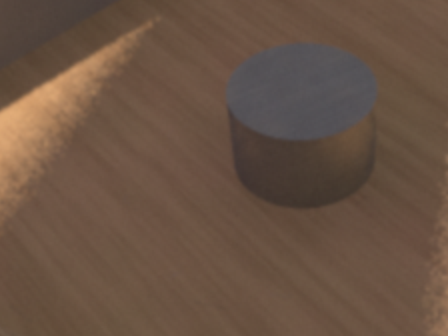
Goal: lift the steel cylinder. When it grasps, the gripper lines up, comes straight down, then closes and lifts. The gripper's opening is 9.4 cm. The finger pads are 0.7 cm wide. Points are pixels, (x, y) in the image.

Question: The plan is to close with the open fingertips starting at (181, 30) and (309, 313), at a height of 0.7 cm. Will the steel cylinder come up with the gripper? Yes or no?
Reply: No
